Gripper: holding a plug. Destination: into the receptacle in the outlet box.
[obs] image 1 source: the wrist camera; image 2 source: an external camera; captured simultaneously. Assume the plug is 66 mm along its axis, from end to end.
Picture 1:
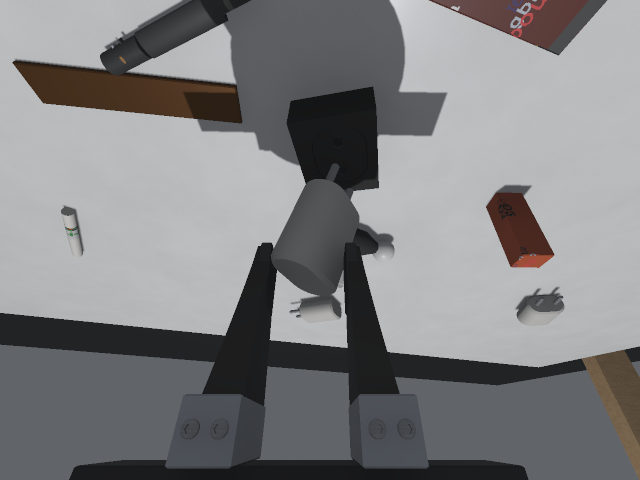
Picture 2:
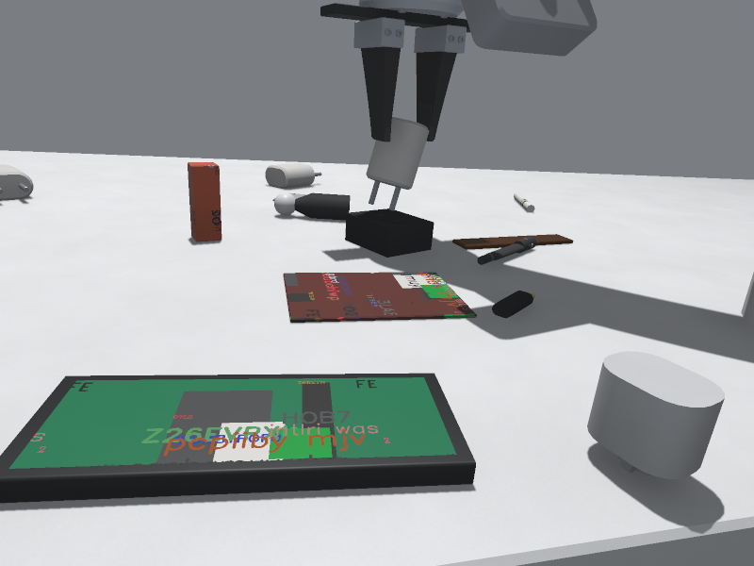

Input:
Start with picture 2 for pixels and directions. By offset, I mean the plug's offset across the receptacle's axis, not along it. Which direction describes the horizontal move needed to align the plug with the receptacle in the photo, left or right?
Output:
Right

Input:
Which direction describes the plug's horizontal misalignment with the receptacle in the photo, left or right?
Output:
Left

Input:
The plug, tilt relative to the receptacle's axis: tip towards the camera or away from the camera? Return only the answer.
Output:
towards

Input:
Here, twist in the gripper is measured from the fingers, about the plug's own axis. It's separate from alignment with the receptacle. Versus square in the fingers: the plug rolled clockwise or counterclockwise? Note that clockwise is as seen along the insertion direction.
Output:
counterclockwise

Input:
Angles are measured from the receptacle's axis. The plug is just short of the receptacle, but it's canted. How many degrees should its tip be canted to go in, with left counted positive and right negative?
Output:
-12.6°

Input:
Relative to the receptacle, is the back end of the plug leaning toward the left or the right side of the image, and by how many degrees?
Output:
Toward the right side, 12.6 degrees

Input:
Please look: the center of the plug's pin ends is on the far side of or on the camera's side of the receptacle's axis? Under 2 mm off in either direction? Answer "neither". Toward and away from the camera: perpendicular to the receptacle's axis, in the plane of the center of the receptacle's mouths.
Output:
far side

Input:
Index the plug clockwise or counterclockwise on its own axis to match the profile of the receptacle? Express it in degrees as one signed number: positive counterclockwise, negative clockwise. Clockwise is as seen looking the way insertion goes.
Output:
-19.4
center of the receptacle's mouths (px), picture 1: (340, 157)
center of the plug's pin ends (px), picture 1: (343, 178)
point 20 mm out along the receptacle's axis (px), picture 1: (340, 181)
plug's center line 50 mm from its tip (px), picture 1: (314, 249)
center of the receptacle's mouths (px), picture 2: (389, 218)
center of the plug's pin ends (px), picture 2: (380, 207)
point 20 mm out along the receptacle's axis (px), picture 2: (391, 192)
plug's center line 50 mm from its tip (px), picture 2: (399, 143)
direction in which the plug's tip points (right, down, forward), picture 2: [-0.29, 0.95, 0.14]
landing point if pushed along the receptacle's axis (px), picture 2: (380, 215)
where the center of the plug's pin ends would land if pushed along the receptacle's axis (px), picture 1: (343, 171)

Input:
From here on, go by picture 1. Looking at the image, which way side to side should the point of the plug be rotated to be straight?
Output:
Left

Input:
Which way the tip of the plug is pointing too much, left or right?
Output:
It points too much to the right.

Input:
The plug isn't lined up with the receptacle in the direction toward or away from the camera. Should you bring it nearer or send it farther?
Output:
Nearer

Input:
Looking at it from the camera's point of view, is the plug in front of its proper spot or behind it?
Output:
behind

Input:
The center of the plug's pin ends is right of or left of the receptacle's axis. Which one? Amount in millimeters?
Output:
right, 1.5 mm

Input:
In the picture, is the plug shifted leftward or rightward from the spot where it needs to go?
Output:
It's shifted rightward.
